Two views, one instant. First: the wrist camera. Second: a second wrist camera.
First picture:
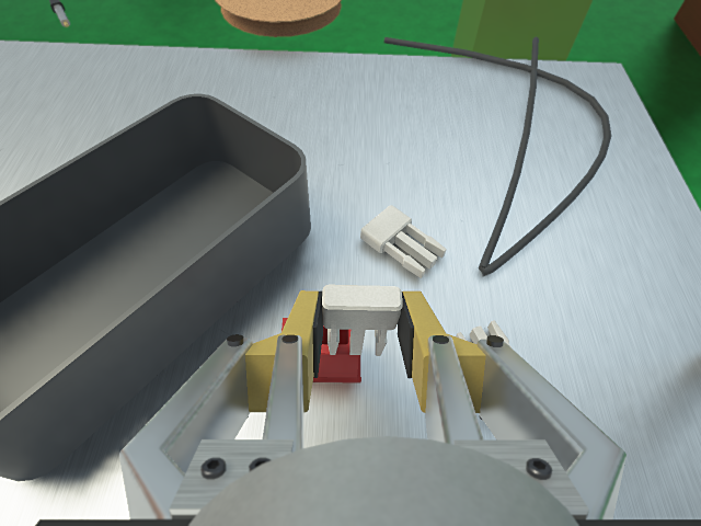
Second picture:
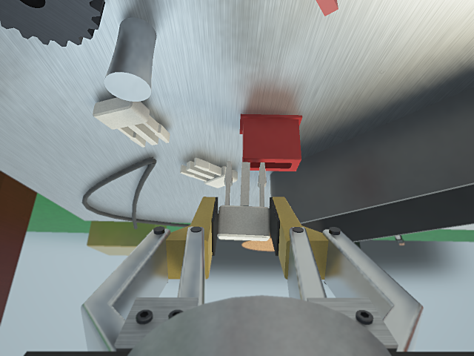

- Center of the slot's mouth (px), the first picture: x=320, y=335
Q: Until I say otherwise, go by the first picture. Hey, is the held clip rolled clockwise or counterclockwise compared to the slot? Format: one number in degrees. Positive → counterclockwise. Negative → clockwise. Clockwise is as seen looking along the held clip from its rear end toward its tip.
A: 0
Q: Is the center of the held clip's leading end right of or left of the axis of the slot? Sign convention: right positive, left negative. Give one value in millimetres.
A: 16
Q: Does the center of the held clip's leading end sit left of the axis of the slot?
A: No
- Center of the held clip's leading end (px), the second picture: x=245, y=164
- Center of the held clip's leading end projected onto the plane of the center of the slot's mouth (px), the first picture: x=355, y=350
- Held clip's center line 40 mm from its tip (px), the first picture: x=361, y=302
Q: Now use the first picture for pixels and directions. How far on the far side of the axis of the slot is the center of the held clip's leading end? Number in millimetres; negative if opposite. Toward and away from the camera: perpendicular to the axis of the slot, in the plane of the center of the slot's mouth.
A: -7
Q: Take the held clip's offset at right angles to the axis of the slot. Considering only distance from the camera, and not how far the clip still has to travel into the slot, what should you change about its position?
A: Move it farther from the camera
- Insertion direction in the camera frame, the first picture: [-0.02, 0.57, 0.82]
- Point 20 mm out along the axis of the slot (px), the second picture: x=271, y=195
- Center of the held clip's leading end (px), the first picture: x=355, y=347
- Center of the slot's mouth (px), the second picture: x=270, y=165
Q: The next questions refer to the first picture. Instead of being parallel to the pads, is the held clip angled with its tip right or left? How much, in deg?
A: Left, 2 degrees
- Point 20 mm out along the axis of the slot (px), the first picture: x=318, y=314
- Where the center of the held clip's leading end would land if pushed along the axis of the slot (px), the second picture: x=245, y=160
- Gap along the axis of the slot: 3 mm
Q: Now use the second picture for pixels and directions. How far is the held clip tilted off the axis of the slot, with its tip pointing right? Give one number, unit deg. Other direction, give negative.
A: 1
